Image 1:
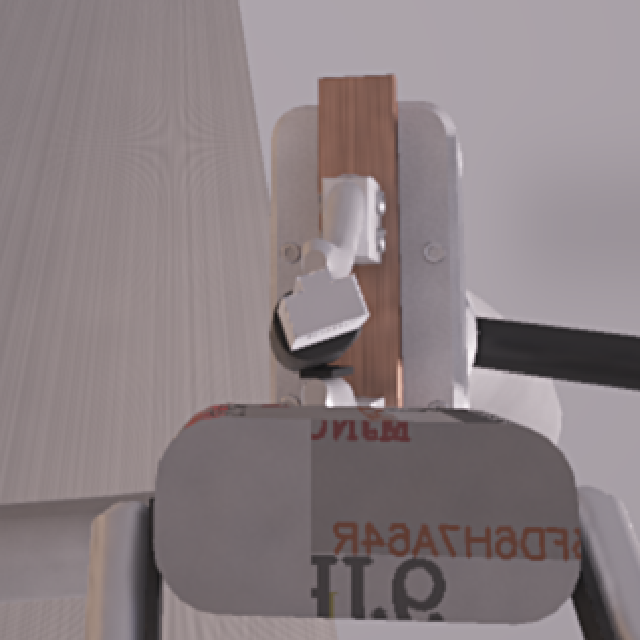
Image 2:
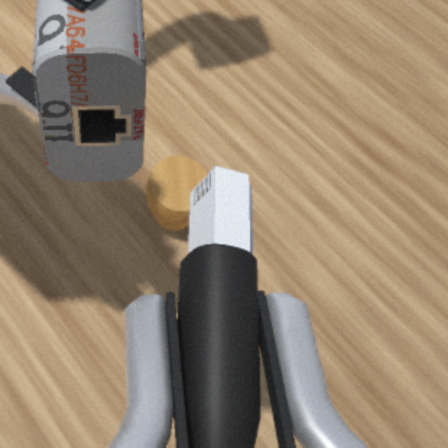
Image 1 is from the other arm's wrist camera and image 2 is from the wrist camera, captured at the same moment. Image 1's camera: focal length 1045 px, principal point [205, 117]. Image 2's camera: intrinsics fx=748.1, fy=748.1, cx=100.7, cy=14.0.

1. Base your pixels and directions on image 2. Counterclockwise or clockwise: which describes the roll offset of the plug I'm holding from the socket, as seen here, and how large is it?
Clockwise, 19.3°.

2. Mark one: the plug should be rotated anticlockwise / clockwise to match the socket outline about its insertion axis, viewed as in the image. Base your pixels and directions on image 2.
anticlockwise

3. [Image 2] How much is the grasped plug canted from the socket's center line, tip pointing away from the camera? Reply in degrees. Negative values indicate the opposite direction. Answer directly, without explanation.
-0.9

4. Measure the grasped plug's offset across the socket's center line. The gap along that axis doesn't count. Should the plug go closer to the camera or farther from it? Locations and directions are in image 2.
Closer

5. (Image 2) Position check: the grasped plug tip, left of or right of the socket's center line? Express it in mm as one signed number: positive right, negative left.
22.7

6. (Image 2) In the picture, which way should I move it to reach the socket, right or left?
left

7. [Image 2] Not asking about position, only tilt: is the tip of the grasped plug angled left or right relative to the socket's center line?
right
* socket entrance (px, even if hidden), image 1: [342, 478]
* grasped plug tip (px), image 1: [325, 306]
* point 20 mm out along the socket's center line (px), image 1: [333, 460]
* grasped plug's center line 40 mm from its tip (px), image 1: [308, 336]
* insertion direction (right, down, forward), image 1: [-0.05, -0.20, -0.98]
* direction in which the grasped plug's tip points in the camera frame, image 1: [-0.03, -0.31, -0.95]
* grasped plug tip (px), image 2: [218, 182]
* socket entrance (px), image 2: [97, 126]
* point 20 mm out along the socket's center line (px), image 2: [97, 220]
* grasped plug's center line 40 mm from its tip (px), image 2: [216, 417]
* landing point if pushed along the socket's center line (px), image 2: [212, 128]
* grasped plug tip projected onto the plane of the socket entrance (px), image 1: [330, 304]

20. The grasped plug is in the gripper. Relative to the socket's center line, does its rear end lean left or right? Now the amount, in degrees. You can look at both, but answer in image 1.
left, 1.4°

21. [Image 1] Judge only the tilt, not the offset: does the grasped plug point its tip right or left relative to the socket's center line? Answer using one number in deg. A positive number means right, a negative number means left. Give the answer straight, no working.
1.4
